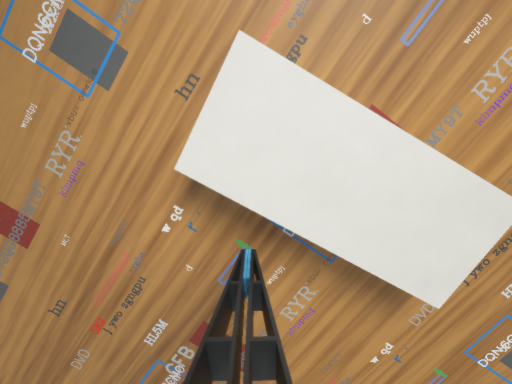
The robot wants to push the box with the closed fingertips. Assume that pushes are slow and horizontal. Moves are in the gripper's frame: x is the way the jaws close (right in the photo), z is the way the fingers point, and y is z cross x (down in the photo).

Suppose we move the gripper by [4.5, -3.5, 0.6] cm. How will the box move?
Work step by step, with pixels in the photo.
The push goes from [248, 258] to [324, 201].
In the photo, it goes mostly right.
The center of mass is at [343, 183].
The push's line passes through the center of mass.
Pushing right, through the center of mass, slides it with almost no turn.
Answer: It slides along with almost no turn.
